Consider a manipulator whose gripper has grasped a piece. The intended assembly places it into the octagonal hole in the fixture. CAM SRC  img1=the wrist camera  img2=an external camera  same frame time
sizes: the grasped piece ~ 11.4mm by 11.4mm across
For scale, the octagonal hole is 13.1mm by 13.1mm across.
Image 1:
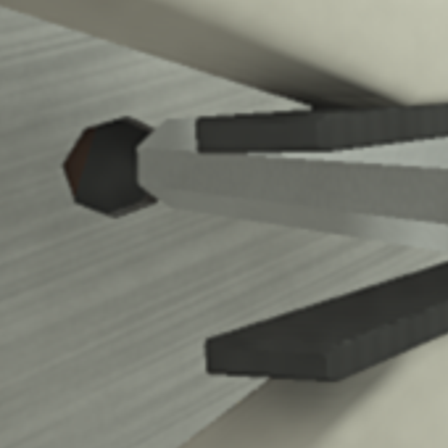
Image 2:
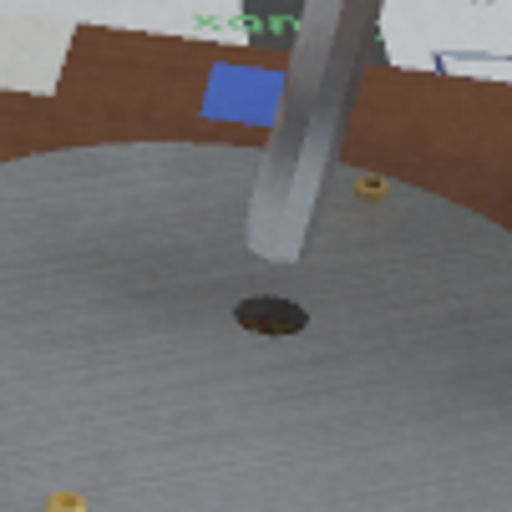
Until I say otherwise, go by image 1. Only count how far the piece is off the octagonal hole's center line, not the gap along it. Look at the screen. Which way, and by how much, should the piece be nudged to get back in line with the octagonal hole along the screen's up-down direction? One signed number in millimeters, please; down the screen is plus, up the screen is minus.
+1.5 mm
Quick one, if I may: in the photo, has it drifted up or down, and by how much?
Up, 1.5 mm
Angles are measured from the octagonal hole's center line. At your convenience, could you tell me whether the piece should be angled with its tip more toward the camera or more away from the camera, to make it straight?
Toward
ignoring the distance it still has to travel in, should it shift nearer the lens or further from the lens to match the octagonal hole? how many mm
nearer the lens, 1.1 mm
